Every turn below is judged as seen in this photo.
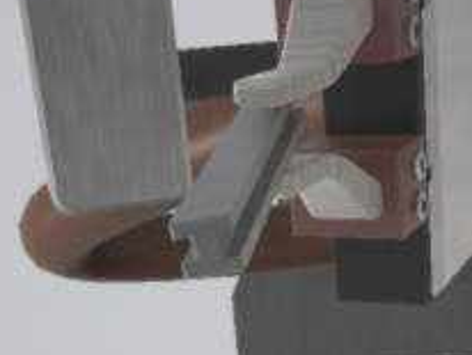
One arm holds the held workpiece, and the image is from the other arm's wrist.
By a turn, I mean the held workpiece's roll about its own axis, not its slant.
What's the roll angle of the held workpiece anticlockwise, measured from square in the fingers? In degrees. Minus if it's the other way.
7
